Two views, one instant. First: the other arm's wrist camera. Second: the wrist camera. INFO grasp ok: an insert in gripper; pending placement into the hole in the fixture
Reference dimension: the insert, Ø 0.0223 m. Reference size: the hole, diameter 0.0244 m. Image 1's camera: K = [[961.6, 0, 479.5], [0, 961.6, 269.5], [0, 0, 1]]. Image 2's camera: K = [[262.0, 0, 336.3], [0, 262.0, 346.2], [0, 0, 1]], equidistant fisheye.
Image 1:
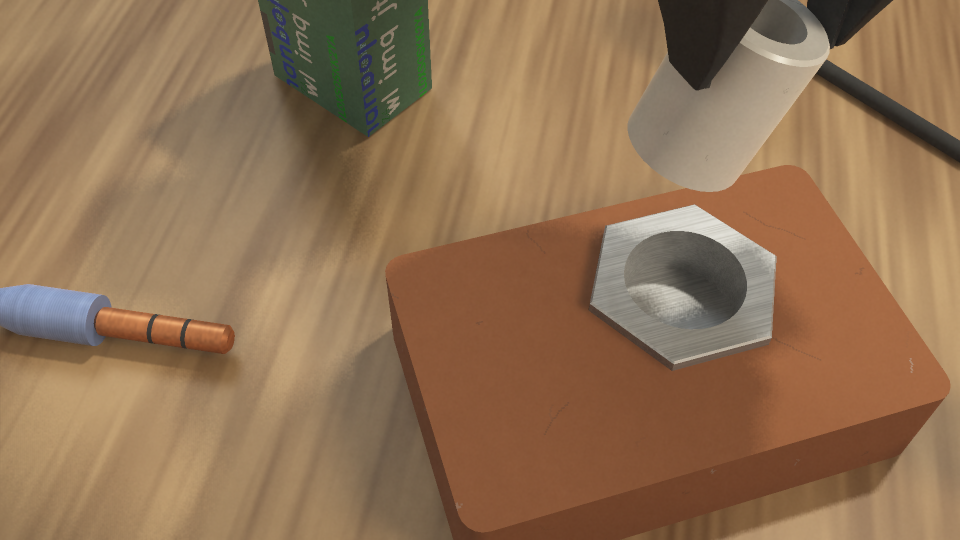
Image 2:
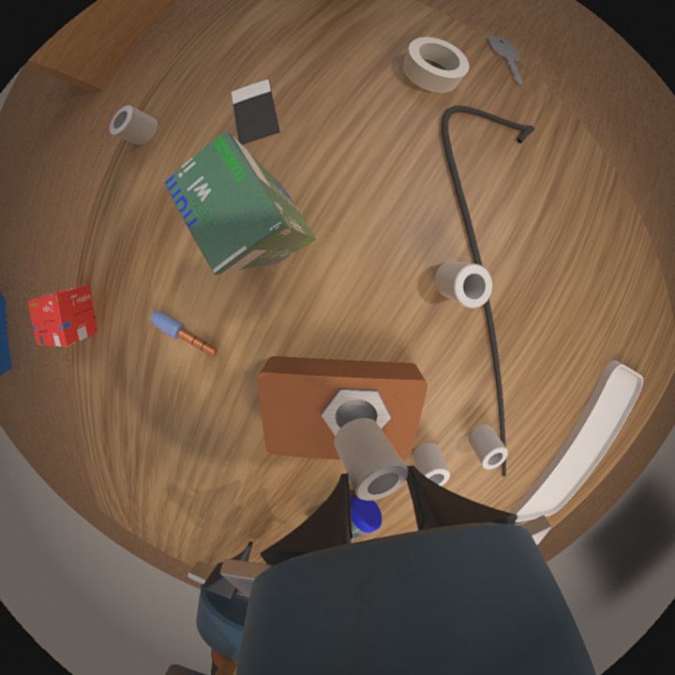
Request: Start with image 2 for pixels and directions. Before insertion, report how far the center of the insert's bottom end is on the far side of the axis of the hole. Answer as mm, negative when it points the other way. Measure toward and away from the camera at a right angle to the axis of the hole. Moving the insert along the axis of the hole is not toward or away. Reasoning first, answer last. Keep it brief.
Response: Image 2: leading end at [357, 437], hole at [356, 417]
Image 1: leading end at [683, 146], hole at [685, 278]
Let g be the gap along the axis, d the offset away from image 2's camera, and s the offset to the right in image 2
s ≈ -0.2 mm
In image 2 it looks 9.3 mm out along the axis: 0.59 g + 0.81 d = 9.3
In image 1 it looks 22.9 mm out along the axis: 0.62 g - 0.56 d + 0.55 s = 22.9
Solving: g = 28.6 mm, d = -9.4 mm
So: -9.4
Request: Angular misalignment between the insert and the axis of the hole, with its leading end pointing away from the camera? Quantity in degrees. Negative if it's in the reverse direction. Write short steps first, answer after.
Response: Leading end at [357, 437]
20 mm back along its center line: [374, 467]
If it were straight, that would be at [359, 468]
The difference has a component of 2.6 px away from the camera
At about 1.63 px/mm, that's 2.6 / 1.63 = 1.6 mm
Its back end leans asin(1.6 / 20) = 5° that way, so its leading end points towards the camera
So: -5
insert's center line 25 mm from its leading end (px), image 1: [756, 36]
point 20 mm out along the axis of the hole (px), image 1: [704, 213]
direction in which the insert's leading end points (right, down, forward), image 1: [-0.31, 0.62, 0.72]
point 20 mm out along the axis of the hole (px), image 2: [357, 440]
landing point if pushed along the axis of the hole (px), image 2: [355, 403]
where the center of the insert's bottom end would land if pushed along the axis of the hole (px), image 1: [659, 244]
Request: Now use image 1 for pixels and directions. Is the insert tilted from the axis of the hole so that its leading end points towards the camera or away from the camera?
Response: towards
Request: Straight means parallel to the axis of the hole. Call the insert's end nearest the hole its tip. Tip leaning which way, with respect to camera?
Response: Toward the camera.
